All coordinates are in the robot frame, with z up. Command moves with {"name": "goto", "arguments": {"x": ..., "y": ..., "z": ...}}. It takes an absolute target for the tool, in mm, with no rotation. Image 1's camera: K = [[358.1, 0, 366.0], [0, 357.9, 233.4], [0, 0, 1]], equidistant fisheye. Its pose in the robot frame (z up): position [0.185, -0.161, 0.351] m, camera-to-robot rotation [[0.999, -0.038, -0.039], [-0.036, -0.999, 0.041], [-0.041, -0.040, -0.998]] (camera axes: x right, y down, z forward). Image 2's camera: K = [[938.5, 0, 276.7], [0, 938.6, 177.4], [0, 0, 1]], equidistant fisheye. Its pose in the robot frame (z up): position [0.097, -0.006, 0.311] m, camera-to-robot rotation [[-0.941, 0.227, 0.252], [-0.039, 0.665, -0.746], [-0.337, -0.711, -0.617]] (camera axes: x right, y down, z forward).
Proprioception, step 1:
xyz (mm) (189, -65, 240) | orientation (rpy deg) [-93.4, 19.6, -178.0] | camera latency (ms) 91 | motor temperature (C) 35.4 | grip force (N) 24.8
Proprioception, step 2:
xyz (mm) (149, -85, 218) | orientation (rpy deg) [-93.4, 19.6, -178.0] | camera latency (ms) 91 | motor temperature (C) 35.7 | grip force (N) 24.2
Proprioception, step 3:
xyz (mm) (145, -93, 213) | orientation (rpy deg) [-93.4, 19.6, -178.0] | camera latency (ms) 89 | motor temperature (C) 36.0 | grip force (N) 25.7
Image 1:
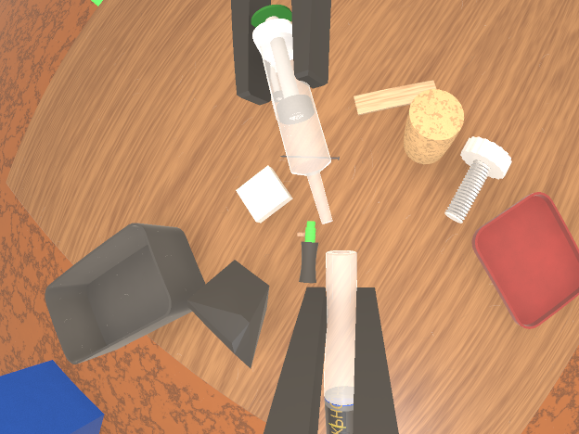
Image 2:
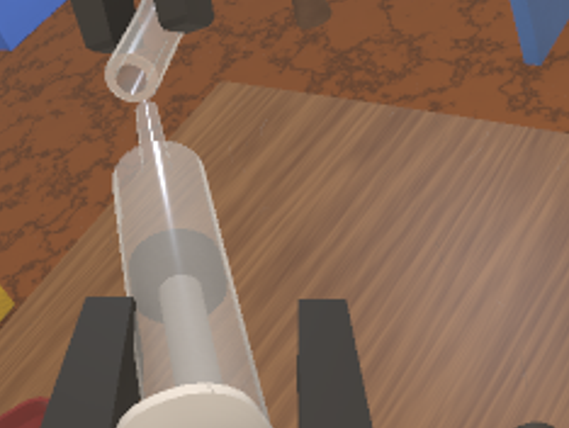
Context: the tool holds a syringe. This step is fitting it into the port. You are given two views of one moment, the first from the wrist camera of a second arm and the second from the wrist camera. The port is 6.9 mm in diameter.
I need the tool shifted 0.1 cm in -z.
{"name": "goto", "arguments": {"x": 145, "y": -93, "z": 212}}
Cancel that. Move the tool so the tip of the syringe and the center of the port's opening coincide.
{"name": "goto", "arguments": {"x": 150, "y": -105, "z": 214}}
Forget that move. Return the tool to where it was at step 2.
{"name": "goto", "arguments": {"x": 149, "y": -85, "z": 218}}
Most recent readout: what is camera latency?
89 ms
